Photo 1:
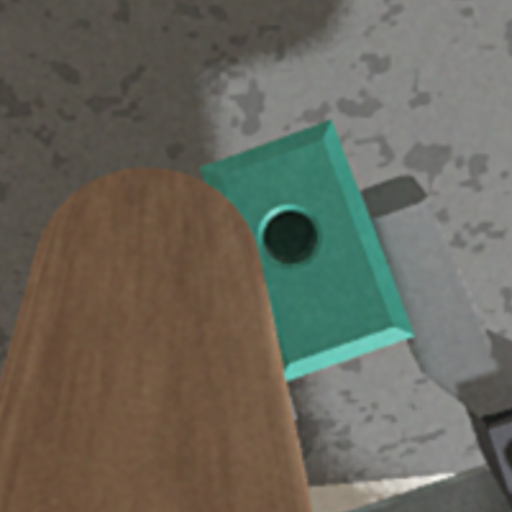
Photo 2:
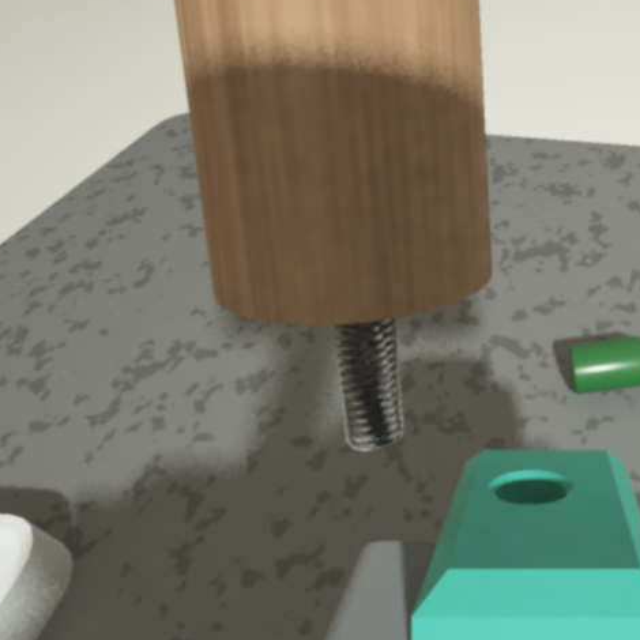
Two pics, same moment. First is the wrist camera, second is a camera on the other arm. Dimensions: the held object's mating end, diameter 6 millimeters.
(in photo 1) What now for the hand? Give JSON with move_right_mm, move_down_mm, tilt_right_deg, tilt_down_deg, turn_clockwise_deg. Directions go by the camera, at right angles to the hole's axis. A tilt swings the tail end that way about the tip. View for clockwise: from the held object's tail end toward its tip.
{"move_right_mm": 17.7, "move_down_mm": 0.1, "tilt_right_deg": -5, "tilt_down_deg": -13, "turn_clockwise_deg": 0}
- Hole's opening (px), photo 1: (290, 237)
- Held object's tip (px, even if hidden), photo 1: (148, 236)
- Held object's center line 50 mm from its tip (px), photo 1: (143, 397)
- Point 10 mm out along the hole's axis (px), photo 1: (291, 240)
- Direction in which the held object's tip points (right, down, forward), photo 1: [0.00, -0.15, 0.99]
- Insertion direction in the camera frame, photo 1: [0.10, 0.08, 0.99]
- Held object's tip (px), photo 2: (375, 436)
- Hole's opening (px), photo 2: (531, 486)
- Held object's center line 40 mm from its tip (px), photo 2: (339, 29)
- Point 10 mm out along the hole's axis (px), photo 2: (530, 383)
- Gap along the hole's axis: 3 mm
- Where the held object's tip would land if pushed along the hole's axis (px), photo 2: (375, 462)
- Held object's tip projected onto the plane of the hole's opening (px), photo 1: (151, 235)
